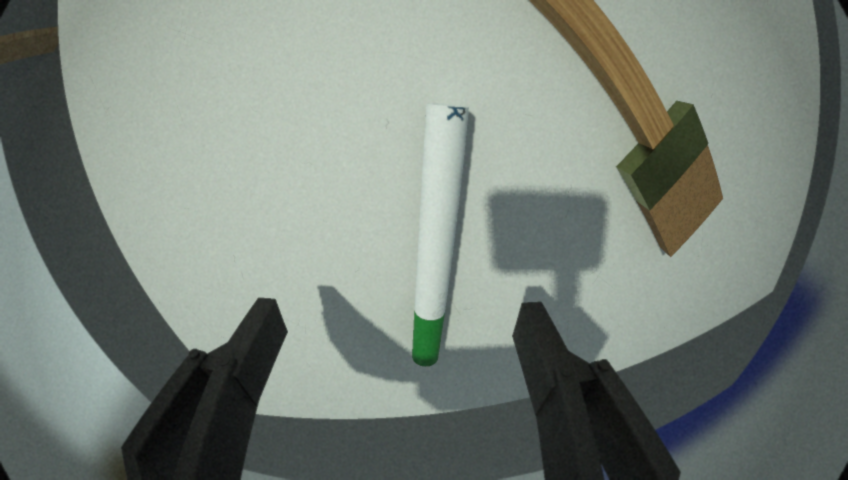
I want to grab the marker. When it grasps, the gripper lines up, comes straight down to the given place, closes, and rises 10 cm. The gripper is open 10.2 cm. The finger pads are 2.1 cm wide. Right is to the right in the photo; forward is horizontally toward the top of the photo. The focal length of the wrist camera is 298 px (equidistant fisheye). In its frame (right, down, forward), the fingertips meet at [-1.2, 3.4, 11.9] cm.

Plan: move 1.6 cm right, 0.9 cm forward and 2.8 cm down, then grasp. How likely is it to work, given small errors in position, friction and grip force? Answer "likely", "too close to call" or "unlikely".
too close to call
